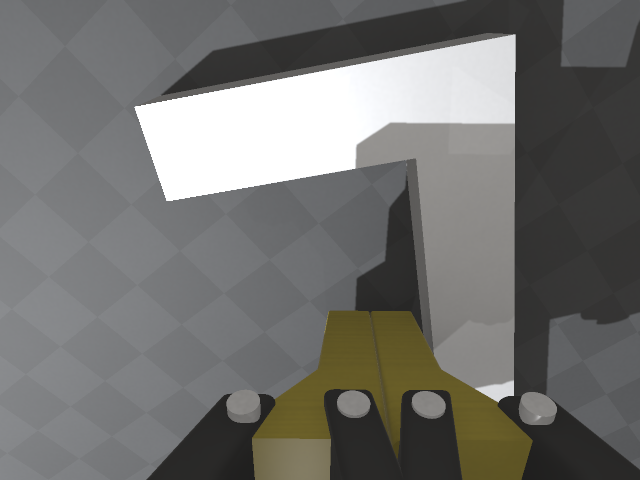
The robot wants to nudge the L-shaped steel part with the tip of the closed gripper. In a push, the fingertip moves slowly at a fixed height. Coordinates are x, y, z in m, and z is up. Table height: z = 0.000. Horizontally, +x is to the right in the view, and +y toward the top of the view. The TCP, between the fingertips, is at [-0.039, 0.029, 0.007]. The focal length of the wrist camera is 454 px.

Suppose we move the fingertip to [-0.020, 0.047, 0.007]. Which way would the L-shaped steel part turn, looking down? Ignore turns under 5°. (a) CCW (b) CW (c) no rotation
a
